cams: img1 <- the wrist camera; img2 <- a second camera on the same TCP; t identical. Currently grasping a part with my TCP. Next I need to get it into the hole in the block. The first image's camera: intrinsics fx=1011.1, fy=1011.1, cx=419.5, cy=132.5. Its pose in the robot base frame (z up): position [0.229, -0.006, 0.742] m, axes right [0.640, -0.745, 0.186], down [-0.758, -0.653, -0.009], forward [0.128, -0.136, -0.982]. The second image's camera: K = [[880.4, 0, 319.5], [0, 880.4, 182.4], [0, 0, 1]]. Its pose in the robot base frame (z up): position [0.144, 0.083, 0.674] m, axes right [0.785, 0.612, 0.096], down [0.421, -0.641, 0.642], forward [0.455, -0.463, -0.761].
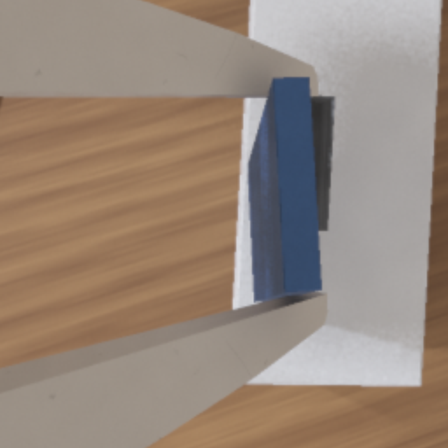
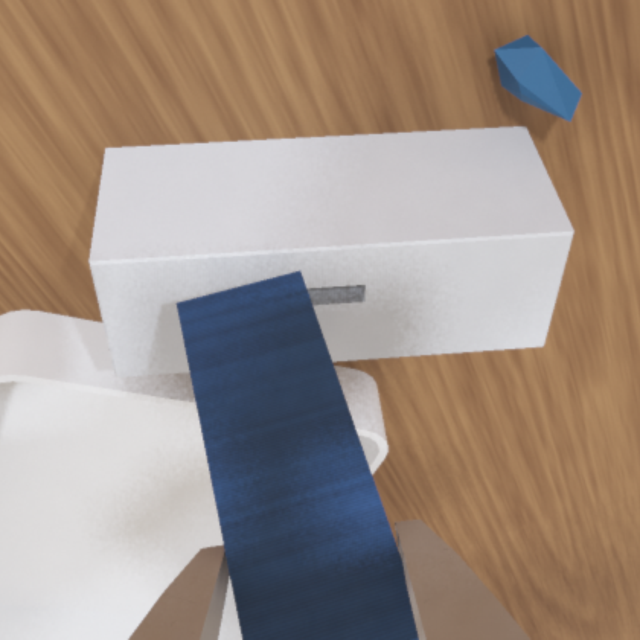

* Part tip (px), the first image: (262, 232)
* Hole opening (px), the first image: (317, 163)
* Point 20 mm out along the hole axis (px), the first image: (327, 165)
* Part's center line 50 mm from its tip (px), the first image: (282, 203)
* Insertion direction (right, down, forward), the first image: [-0.19, 0.01, 0.98]
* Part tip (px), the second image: (240, 293)
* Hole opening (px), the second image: (304, 297)
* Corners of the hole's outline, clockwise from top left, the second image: (241, 292), (365, 284), (364, 301), (243, 310)
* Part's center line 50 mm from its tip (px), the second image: (303, 523)
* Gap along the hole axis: 6.9 mm
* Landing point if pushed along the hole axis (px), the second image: (239, 268)
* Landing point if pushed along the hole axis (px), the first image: (261, 229)

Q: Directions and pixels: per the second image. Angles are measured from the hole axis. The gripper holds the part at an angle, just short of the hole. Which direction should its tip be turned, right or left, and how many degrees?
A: Right, 10 degrees

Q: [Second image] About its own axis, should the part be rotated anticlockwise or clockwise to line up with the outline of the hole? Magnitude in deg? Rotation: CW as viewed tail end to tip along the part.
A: Clockwise, 6°

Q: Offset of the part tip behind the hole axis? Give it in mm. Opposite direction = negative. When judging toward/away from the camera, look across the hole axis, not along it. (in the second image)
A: -10.4

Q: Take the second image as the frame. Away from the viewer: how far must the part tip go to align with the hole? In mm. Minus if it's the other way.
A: 10.4

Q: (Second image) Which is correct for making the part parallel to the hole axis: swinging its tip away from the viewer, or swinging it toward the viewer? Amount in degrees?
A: Away, 1°

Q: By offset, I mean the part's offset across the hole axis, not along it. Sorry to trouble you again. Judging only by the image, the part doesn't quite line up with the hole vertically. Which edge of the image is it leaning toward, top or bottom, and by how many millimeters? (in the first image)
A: Bottom, 12.7 mm

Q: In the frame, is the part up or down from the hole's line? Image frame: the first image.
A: It's down from the line in the frame.
